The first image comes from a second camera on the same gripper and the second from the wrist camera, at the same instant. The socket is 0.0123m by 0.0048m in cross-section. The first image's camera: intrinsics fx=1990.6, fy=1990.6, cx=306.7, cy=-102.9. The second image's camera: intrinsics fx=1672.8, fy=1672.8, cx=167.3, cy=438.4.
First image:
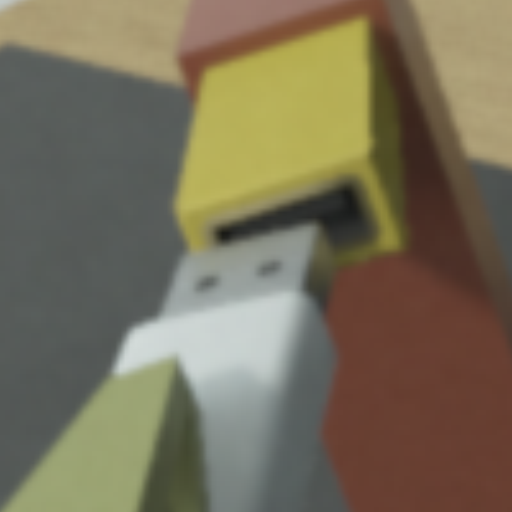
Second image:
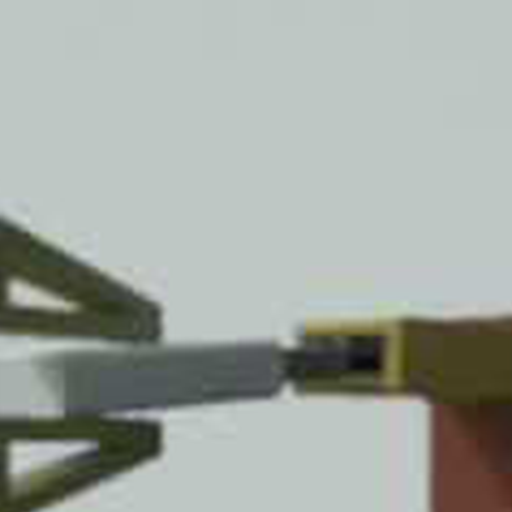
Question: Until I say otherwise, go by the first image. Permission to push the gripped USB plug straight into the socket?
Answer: No. Tilt the gripped USB plug's back end 6.9° right and 8.8° toward the camera, pivoting on its tip. Shift the gripped USB plug 2 mm right and 2 mm toward the camera. Then push it straight in.
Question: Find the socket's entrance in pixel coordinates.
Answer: (291, 230)
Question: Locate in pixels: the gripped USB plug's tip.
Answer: (260, 261)
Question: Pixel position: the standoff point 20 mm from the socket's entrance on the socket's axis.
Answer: (284, 340)
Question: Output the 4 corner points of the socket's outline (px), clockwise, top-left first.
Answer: (210, 227), (352, 181), (372, 233), (230, 278)
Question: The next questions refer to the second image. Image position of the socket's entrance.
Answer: (344, 356)
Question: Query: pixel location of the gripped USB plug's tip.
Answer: (314, 362)
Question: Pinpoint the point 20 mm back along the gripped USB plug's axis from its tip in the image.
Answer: (192, 372)
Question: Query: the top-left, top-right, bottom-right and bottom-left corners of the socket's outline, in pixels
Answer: (304, 338), (385, 334), (385, 374), (304, 376)
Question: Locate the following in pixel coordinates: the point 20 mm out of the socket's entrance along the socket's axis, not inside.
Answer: (244, 349)
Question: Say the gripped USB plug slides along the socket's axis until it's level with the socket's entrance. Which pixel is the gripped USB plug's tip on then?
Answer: (325, 362)
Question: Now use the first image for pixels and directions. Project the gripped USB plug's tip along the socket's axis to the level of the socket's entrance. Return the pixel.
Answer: (261, 248)
